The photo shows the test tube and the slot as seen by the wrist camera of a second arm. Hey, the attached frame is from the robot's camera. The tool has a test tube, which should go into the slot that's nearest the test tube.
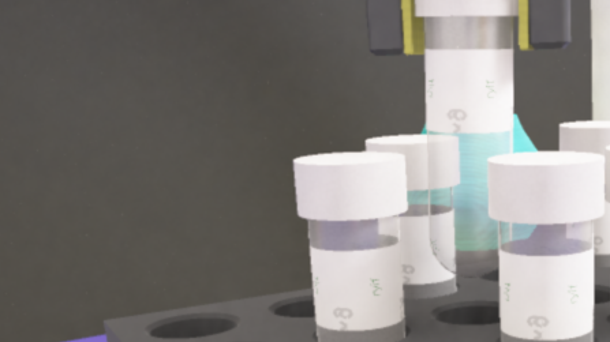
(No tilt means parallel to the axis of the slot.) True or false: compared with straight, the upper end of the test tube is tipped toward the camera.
True
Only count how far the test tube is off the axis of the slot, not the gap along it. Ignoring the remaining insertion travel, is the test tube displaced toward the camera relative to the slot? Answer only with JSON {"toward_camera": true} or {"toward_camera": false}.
{"toward_camera": false}
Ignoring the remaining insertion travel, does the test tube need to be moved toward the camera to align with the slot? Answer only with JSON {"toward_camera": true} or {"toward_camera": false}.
{"toward_camera": true}
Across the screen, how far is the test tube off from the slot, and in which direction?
1.3 mm to the left
